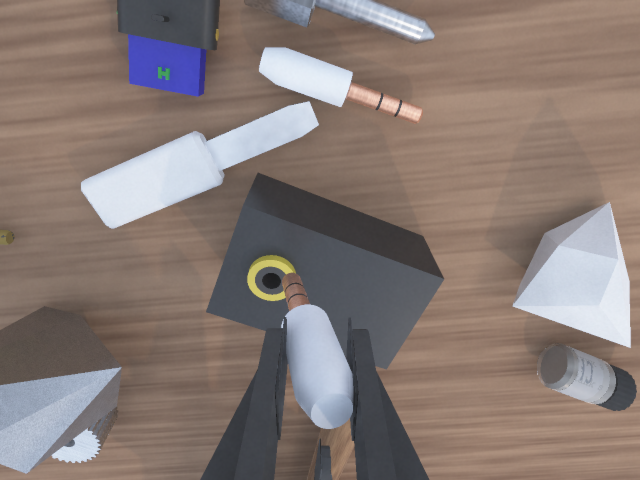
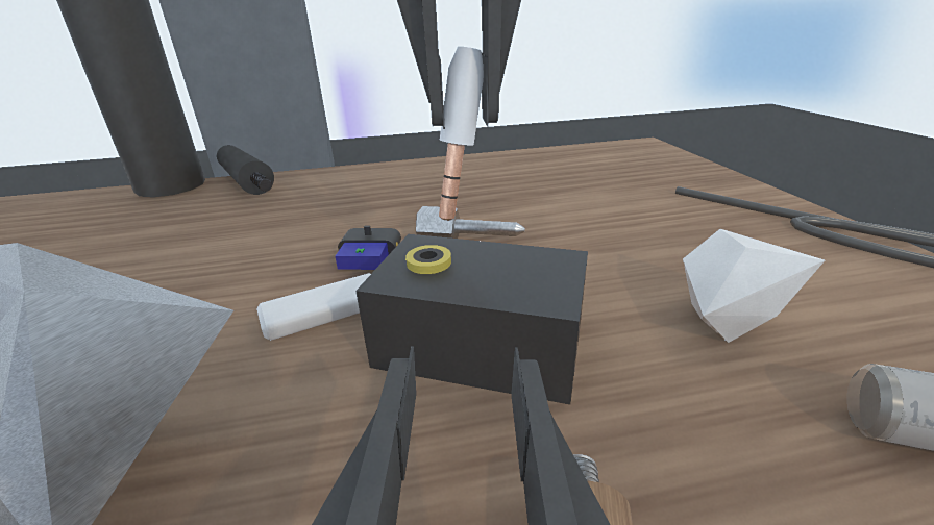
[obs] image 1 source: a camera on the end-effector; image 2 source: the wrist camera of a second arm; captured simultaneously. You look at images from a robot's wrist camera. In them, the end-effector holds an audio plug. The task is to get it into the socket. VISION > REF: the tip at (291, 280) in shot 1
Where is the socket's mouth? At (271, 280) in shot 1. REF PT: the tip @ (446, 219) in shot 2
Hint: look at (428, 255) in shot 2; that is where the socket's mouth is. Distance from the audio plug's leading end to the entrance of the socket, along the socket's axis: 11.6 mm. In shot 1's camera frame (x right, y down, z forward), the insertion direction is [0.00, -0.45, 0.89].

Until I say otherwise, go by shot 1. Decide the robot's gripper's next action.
Swing the audio plug's rear end 10 deg left and 10 deg away from the camera, pivoting on its tip. Shift the audio plug 0.007 m left and 0.009 m away from the camera. Then guide it straight in.
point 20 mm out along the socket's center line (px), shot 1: (264, 314)
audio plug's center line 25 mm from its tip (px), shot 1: (302, 317)
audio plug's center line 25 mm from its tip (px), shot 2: (454, 155)
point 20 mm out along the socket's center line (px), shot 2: (424, 207)
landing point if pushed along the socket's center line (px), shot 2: (447, 244)
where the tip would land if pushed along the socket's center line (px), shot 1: (293, 262)
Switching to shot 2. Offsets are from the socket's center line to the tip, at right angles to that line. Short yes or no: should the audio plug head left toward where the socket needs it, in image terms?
Yes
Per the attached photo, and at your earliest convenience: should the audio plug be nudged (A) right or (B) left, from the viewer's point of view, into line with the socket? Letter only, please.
B
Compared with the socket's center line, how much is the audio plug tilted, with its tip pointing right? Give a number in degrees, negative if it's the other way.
-11
